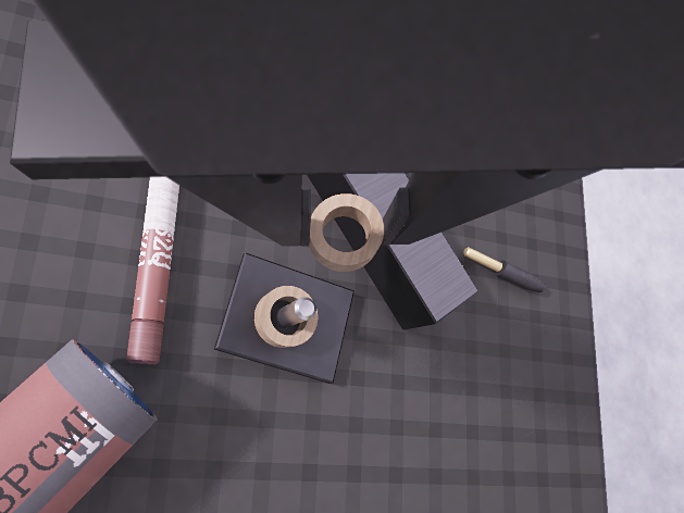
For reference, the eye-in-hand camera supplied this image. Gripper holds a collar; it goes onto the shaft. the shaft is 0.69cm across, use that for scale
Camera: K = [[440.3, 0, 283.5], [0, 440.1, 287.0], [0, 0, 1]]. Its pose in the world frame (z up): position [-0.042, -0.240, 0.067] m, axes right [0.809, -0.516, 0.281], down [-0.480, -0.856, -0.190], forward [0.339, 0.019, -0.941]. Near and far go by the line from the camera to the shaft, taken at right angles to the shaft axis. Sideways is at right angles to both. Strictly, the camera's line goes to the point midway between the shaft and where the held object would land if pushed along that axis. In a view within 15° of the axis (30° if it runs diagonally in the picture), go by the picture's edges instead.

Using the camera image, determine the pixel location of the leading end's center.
(343, 238)

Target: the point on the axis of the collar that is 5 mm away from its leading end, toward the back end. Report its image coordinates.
(345, 232)

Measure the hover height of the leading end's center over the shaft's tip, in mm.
9 mm

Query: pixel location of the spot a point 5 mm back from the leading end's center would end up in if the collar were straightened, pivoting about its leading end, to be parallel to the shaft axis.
(350, 232)

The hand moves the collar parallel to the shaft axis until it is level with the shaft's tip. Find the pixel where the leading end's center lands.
(331, 246)

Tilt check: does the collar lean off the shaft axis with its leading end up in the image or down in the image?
down

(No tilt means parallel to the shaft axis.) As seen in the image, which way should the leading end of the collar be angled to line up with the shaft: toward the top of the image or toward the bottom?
top

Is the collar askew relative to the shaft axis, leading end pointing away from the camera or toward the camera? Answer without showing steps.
away

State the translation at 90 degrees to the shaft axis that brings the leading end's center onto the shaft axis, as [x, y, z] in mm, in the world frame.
[-17.8, -12.0, 0.0]

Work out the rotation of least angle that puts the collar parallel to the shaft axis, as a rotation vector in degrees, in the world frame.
[9, 16, 0]

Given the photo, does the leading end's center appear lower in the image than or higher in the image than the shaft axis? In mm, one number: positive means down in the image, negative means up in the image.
-12

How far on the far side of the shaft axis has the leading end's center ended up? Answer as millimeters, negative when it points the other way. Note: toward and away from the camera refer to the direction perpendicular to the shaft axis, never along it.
18

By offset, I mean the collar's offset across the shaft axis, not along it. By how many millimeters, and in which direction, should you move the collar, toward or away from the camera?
18 mm toward the camera
